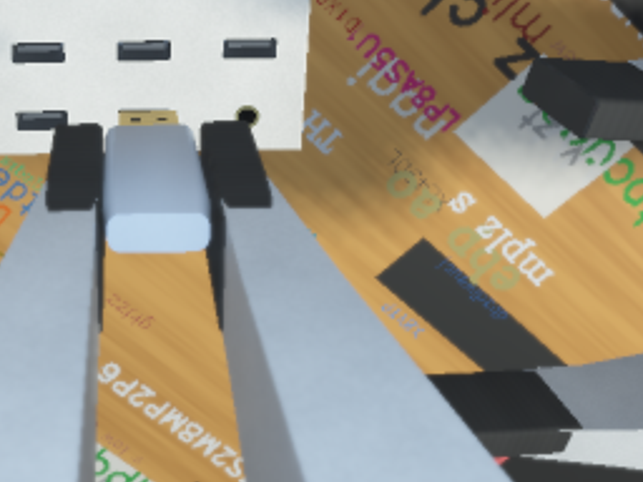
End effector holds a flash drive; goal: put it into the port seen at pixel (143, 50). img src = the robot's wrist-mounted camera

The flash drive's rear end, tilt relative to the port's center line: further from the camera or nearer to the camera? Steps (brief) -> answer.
Leading end at (147, 121)
50 mm back along its center line: (157, 227)
If it were straight, that would be at (158, 248)
The difference has a component of 20.8 px nearer to the camera
At about 5.63 px/mm, that's 20.8 / 5.63 = 3.7 mm
Its rear end leans asin(3.7 / 50) = 4° that way, so its leading end points further from the camera
Answer: Nearer
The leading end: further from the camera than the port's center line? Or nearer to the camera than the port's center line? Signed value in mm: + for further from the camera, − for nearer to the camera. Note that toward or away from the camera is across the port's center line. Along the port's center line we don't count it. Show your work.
Leading end at (147, 121), port at (143, 50)
Gap along the axis ≈ 27.3 mm
Pushed straight in, it lands at (144, 75)
Its miss has a component of 24.2 px further from the camera
Scale that way ≈ 4.03 px/mm
Offset = 24.2 / 4.03 = 6.0 mm
Answer: 6.0
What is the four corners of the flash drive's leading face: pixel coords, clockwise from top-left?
(118, 111), (176, 110), (176, 130), (119, 131)
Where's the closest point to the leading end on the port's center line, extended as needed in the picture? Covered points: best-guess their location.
(147, 94)
